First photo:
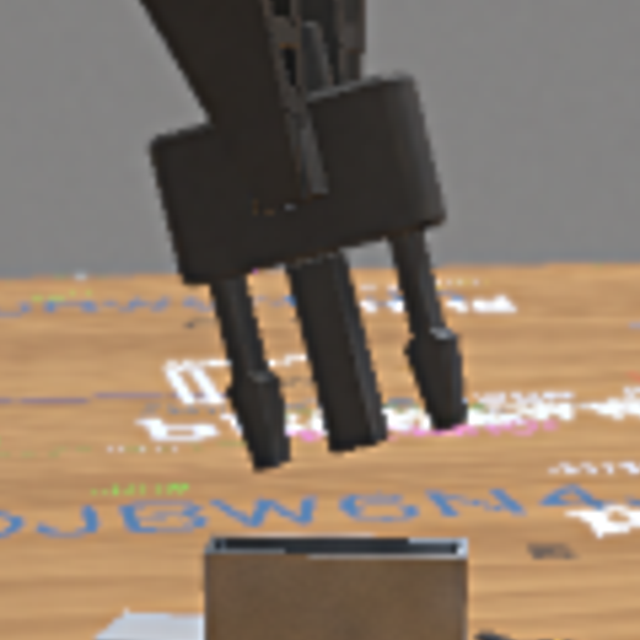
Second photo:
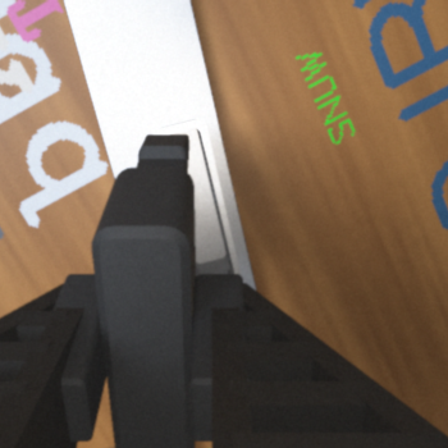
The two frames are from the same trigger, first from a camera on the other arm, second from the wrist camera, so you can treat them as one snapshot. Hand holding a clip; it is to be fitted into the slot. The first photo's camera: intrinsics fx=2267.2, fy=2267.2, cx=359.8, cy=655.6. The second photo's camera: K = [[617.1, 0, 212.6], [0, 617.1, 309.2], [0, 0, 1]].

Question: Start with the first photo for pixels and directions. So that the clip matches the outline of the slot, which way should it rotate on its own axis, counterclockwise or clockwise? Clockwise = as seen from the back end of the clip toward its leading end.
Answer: Counterclockwise

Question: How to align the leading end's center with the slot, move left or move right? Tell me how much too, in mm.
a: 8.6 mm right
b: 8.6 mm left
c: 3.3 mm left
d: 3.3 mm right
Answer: c

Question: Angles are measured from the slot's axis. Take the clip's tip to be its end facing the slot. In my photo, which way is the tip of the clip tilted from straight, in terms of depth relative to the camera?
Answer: Toward the camera

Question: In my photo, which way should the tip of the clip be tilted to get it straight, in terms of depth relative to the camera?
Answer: Away from the camera

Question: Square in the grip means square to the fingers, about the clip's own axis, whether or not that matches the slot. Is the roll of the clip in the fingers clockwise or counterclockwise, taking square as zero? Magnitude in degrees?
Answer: 0 deg

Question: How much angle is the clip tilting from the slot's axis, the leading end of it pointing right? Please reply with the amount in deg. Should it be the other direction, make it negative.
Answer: 14

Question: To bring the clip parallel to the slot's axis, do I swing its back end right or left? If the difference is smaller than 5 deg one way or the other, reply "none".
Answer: Right

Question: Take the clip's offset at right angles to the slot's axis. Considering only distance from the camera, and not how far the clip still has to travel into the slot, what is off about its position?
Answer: It is too far from the camera

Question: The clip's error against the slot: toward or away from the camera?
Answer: Away
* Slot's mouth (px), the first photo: (336, 545)
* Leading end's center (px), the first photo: (361, 447)
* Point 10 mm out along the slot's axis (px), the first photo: (336, 471)
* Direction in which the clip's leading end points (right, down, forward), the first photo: [0.24, 0.96, 0.16]
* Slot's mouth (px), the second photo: (199, 212)
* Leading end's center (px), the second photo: (170, 212)
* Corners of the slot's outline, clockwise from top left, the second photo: (159, 136), (199, 125), (236, 282), (199, 292)
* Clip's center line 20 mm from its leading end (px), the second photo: (162, 265)
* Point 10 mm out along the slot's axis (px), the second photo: (201, 220)
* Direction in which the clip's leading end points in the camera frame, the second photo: [0.00, -0.54, 0.84]
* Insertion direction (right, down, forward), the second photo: [-0.06, -0.29, 0.95]
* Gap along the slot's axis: 12.1 mm
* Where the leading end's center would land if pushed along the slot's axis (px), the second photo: (170, 204)
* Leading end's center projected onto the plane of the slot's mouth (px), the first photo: (361, 536)

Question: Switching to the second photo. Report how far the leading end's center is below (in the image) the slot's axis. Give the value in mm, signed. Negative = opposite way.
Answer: -1.7

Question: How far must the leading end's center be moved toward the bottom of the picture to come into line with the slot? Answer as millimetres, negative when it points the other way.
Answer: 1.7
